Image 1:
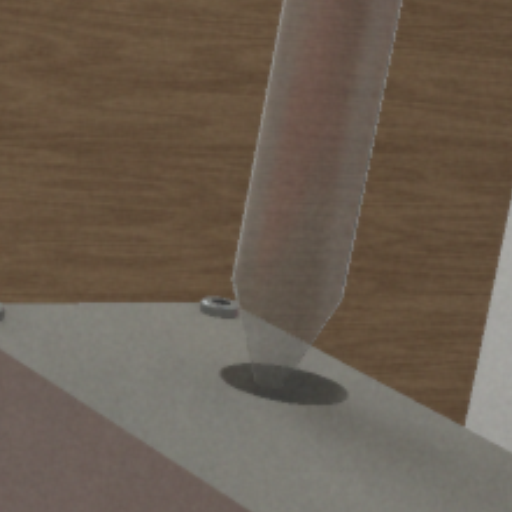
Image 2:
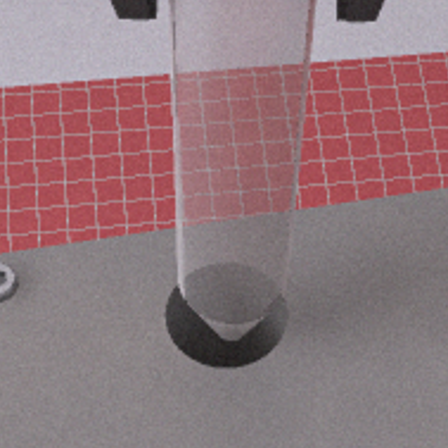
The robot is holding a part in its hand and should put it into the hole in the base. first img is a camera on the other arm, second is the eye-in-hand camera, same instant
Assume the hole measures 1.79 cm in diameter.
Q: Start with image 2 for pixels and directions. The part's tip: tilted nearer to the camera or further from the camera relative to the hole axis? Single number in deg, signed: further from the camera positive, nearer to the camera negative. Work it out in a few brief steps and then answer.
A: If it were straight, the part would be seen about 32° from end-on
It's seen about 32° from end-on
Its rear end leans 32 - 32 = 0°
Answer: 0
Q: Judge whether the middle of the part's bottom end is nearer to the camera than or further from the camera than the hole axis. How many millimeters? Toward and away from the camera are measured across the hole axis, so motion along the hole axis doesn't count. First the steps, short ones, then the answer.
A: Image 2: tip at x=231, y=329, hole at x=226, y=314
Image 1: tip at x=268, y=383, hole at x=283, y=383
Let g be the gap along the axis, d the offset away from image 2's camera, and s the offset to the right in image 2
s ≈ 0.7 mm
In image 2 it looks -2.2 mm out along the axis: 0.54 g + 0.84 d = -2.2
In image 1 it looks -0.3 mm out along the axis: 0.96 g + 0.13 d - 0.24 s = -0.3
Solving: g = 0.2 mm, d = -2.8 mm
Answer: 2.8 mm nearer
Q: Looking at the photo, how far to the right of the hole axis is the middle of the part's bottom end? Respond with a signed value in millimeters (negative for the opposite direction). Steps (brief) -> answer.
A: Tip at x=231, y=329, hole at x=226, y=314
Gap along the axis ≈ 0.2 mm
Pushed straight in, it lands at x=231, y=330
Its miss has a component of 4.5 px to the right
Scale that way ≈ 6.89 px/mm
Offset = 4.5 / 6.89 = 0.7 mm
Answer: +0.7
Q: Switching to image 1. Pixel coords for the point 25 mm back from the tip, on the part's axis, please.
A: x=302, y=206
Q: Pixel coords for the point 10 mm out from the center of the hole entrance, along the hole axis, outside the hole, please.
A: x=296, y=313
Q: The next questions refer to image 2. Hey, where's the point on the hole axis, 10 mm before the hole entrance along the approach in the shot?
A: x=225, y=275
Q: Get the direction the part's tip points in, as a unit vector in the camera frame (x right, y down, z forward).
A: [-0.03, 0.38, 0.92]
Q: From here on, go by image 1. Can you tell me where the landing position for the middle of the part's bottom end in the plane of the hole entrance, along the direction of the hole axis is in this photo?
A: x=268, y=384
